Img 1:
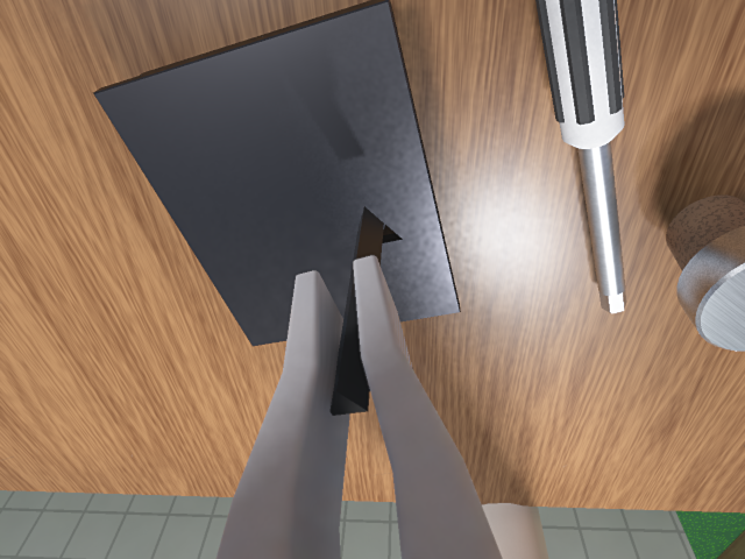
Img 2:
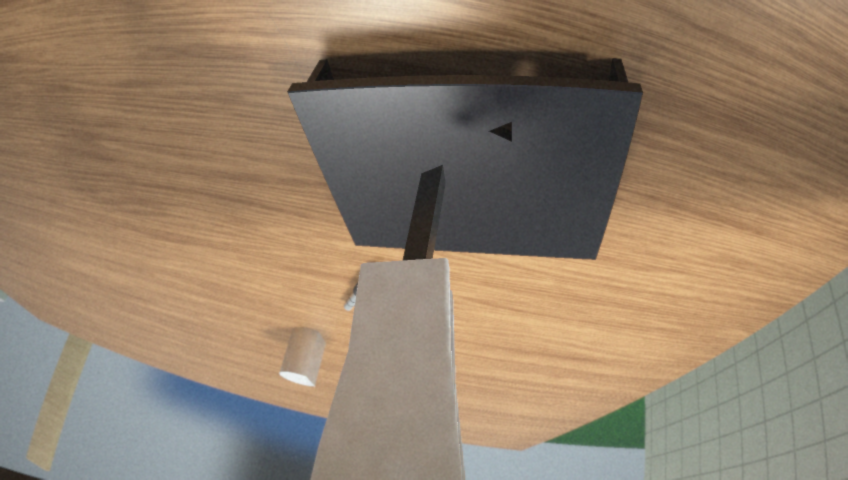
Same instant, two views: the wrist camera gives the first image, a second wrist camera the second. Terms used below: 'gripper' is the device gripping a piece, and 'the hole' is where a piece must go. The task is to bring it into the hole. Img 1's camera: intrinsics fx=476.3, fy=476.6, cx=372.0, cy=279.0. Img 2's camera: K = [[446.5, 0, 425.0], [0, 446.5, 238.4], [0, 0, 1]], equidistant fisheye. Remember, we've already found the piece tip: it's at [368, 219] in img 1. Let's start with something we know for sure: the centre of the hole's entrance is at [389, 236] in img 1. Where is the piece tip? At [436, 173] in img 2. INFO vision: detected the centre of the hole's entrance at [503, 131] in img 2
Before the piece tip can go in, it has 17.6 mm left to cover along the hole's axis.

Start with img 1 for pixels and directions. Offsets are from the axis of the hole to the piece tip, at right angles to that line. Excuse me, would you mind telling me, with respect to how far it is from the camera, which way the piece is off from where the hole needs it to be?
Too near the camera
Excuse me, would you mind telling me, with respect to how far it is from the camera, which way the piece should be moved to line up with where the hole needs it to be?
Farther from the camera
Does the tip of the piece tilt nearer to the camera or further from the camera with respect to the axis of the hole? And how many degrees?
0 degrees
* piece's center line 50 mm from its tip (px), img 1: [350, 355]
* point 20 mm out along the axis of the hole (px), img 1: [387, 273]
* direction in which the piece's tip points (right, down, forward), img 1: [0.06, -0.63, 0.77]
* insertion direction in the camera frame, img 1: [0.06, -0.63, 0.78]
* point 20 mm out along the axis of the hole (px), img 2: [500, 181]
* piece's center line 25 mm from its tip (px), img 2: [422, 248]
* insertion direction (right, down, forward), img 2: [0.16, -0.82, 0.55]
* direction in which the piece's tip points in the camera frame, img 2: [0.16, -0.82, 0.54]
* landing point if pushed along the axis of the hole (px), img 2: [444, 131]
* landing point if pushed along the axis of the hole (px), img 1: [372, 188]
